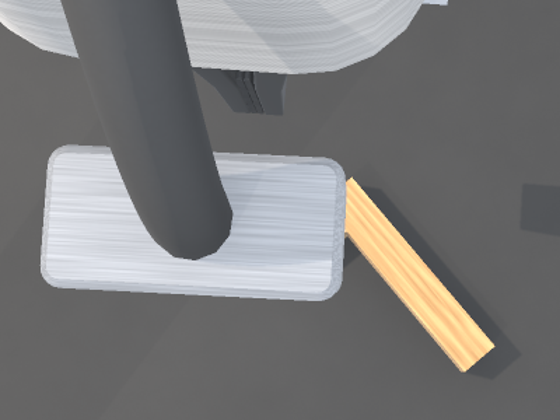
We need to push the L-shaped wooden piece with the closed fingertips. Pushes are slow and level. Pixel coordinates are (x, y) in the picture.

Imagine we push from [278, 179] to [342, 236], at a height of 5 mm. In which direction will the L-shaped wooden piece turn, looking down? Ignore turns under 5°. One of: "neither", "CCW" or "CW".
neither
